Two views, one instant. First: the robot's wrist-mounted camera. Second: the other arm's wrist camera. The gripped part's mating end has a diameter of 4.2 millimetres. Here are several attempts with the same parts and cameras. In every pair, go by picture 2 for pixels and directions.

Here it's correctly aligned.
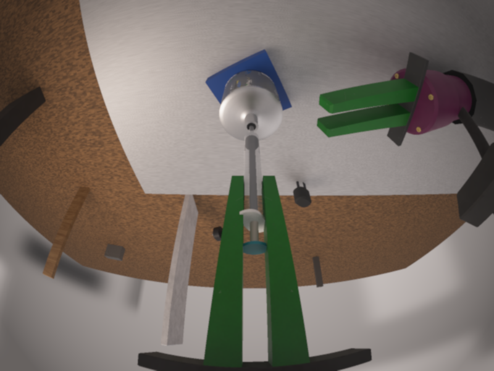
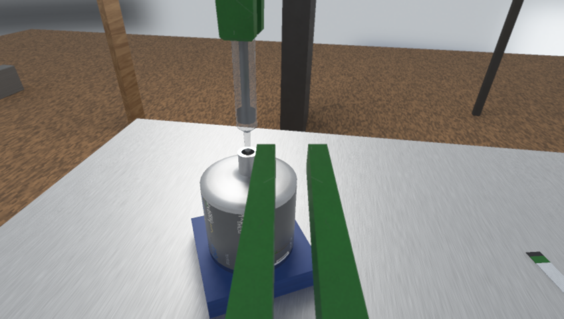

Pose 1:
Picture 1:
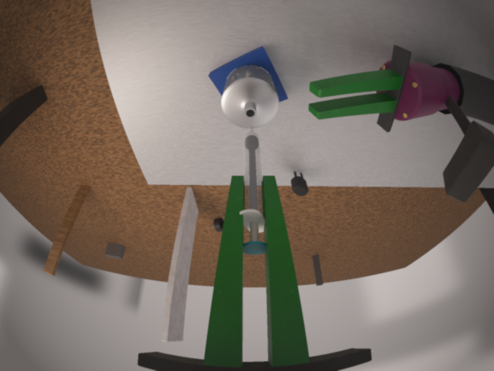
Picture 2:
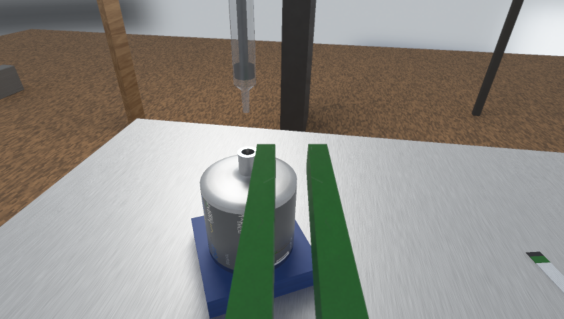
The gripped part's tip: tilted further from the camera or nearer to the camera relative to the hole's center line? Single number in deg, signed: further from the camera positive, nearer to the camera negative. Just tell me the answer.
0

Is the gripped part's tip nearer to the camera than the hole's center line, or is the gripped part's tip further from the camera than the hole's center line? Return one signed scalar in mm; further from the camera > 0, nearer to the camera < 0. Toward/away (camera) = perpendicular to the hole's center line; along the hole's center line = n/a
-0.5

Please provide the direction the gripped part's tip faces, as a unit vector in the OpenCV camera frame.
[-0.02, 0.85, 0.53]

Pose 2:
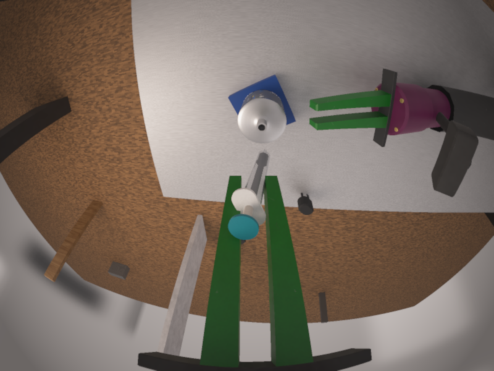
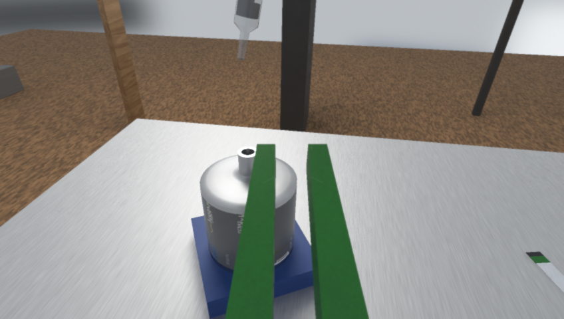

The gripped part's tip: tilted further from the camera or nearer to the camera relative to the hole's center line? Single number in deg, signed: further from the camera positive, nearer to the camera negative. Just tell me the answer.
-2

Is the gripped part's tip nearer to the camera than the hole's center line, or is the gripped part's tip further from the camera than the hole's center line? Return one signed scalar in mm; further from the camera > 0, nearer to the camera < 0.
-3.9

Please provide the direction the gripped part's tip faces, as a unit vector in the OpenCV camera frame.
[-0.21, 0.86, 0.46]

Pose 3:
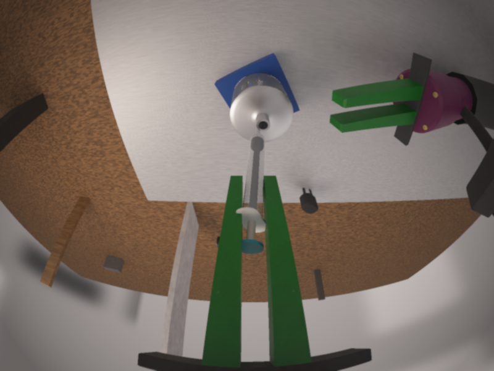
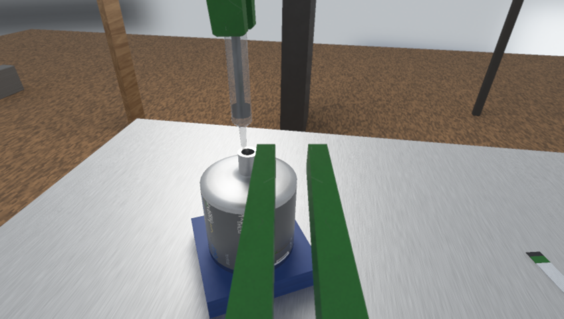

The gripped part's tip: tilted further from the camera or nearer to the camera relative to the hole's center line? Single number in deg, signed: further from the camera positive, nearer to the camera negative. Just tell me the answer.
-5

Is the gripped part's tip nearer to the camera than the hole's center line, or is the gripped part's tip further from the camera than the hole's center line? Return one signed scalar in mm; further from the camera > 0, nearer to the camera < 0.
4.7

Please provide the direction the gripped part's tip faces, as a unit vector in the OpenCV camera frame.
[0.01, 0.89, 0.46]
